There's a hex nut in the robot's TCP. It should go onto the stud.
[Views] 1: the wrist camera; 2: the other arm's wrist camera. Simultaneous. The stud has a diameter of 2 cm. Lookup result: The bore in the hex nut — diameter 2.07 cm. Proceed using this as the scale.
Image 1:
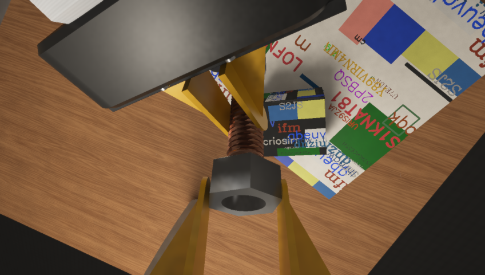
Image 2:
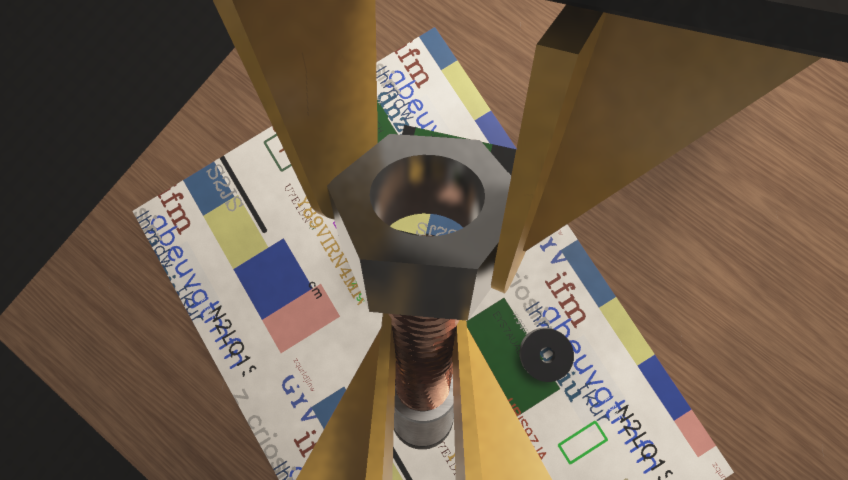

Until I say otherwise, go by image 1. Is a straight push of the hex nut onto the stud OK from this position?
Yes. It's lined up and straight, so slide it straight on.
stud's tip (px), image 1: (245, 160)
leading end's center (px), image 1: (244, 171)
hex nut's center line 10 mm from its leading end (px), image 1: (244, 189)
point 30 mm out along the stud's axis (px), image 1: (243, 218)
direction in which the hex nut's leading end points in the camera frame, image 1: [0.03, -0.81, 0.58]
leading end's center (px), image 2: (426, 249)
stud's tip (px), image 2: (425, 266)
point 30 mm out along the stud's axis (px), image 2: (427, 162)
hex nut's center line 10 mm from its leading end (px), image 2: (426, 218)
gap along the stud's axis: 6.3 mm
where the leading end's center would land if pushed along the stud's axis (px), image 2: (425, 266)
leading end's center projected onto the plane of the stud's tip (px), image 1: (244, 160)
